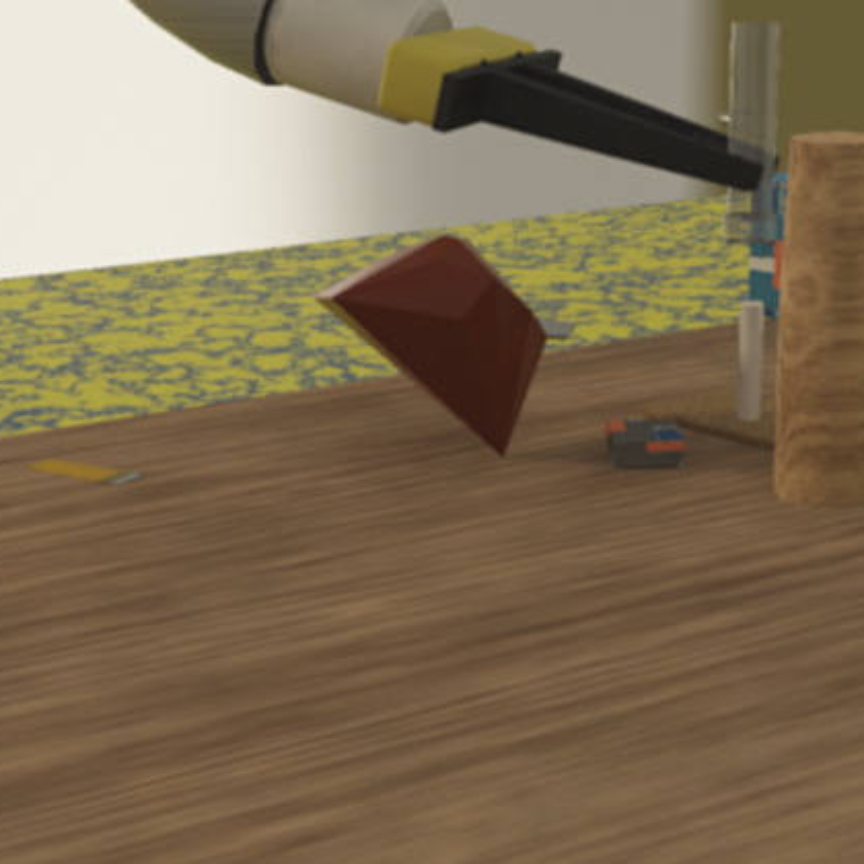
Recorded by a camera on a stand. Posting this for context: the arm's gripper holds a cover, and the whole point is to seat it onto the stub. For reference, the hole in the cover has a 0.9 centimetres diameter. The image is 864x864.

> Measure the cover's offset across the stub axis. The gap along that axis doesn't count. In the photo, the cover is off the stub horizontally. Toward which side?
The left side
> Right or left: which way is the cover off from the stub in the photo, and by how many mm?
Left, 1.6 mm
